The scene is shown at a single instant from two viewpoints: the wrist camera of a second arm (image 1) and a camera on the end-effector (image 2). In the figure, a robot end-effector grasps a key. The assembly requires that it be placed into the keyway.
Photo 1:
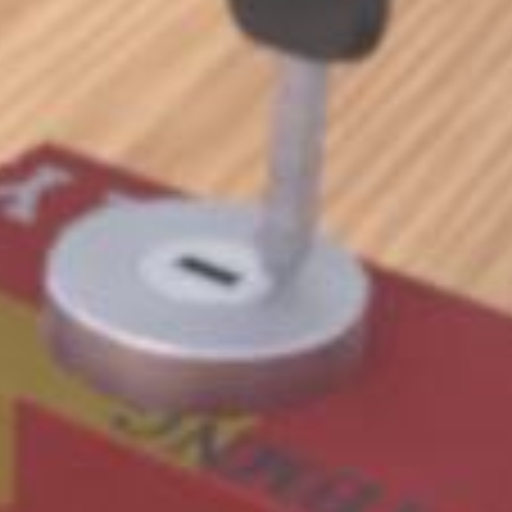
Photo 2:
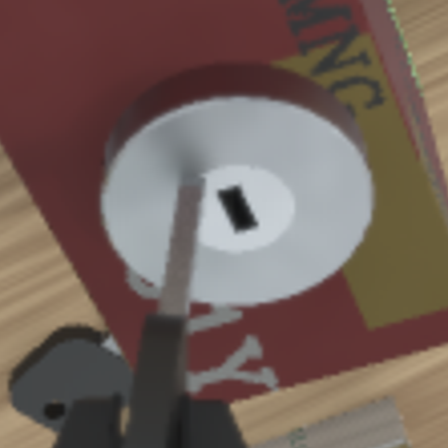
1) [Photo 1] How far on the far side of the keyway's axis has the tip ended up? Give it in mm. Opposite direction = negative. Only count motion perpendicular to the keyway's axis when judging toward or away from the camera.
-1
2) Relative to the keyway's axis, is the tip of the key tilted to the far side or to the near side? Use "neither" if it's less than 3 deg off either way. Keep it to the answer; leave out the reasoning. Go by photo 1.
near side
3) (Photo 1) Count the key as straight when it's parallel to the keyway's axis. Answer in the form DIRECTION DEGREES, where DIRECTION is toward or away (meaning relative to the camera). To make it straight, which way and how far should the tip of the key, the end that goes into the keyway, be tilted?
away 12.7
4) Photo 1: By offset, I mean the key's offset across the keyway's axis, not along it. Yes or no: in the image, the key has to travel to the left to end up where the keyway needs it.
Yes
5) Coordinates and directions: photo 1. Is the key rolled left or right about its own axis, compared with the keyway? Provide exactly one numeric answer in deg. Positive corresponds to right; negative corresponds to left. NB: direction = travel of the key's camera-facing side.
-21.8
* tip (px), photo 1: [279, 274]
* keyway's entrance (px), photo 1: [208, 271]
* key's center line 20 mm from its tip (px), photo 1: [300, 48]
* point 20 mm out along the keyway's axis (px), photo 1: [223, 60]
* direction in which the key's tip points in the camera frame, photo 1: [-0.08, 0.90, 0.42]
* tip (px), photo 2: [194, 181]
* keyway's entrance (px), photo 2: [237, 209]
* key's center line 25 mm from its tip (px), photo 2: [160, 404]
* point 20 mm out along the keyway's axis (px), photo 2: [247, 359]
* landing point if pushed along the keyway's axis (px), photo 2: [194, 177]
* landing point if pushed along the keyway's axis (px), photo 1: [278, 280]
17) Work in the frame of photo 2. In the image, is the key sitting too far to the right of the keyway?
No
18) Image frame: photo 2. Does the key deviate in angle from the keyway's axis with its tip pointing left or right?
right
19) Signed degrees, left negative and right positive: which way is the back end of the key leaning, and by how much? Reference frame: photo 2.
-8.1°
